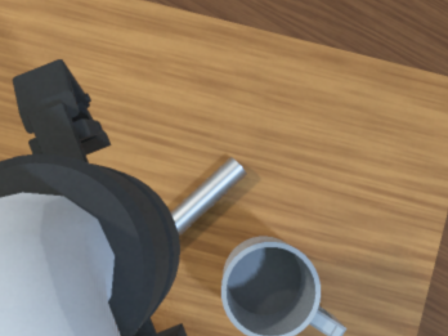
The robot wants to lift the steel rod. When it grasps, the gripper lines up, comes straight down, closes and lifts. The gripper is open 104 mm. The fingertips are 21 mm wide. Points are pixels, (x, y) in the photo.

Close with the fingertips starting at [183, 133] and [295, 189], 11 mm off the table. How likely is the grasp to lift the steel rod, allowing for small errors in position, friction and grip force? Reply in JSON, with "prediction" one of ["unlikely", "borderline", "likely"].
{"prediction": "borderline"}
